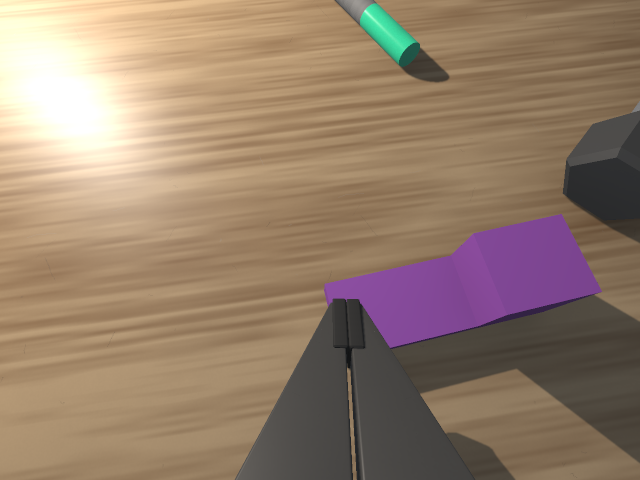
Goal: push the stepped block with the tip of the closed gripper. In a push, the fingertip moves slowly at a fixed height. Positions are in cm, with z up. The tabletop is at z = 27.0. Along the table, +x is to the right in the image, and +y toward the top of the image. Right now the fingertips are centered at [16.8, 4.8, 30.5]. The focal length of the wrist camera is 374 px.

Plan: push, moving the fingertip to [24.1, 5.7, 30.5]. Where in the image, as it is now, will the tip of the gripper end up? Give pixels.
[529, 286]

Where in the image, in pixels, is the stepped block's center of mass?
[471, 287]

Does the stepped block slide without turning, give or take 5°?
No

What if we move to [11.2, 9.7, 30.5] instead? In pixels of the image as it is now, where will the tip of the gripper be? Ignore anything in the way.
[212, 194]

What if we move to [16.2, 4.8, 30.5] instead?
[329, 308]

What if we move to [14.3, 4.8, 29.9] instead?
[281, 311]

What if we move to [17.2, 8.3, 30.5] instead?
[352, 225]

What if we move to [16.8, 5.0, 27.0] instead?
[339, 317]

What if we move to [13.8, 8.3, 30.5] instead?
[270, 224]
